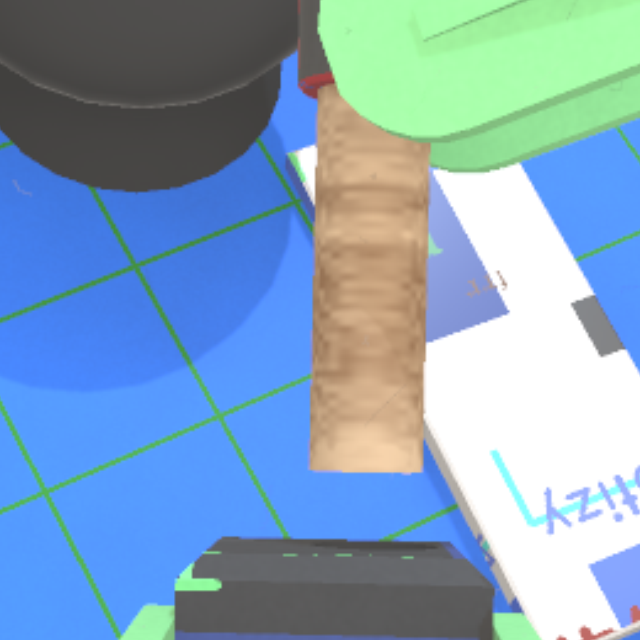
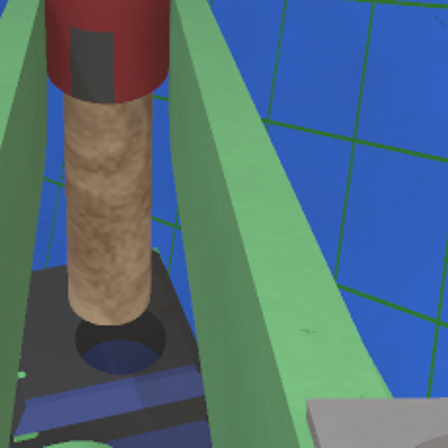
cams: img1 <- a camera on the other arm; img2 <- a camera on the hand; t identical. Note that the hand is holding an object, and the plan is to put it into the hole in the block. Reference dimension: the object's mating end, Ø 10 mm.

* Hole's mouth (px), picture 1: [374, 545]
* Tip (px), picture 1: [365, 471]
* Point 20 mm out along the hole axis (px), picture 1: [379, 319]
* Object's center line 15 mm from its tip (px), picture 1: [369, 300]
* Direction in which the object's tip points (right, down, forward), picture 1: [-0.02, 1.00, 0.02]
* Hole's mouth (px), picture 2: [120, 338]
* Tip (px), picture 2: [109, 294]
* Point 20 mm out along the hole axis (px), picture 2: [120, 212]
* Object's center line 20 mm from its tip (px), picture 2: [108, 164]
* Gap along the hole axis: 6.6 mm
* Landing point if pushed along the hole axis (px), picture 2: [109, 334]
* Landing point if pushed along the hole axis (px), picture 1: [363, 546]
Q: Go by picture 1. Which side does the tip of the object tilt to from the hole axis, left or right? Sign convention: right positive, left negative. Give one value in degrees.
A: 0
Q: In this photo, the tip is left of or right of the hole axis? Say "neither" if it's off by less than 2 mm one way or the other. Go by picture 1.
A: neither
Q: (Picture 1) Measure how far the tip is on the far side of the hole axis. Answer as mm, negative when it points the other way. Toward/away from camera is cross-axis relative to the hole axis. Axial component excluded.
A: -1.2
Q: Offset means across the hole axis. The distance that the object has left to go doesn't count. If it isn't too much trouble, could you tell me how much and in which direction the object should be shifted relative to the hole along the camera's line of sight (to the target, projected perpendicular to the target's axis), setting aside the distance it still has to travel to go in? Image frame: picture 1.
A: 1.2 mm away from the camera
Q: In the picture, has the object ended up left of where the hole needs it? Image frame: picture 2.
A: Yes
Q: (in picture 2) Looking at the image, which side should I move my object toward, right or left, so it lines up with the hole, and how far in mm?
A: Right, 1.4 mm
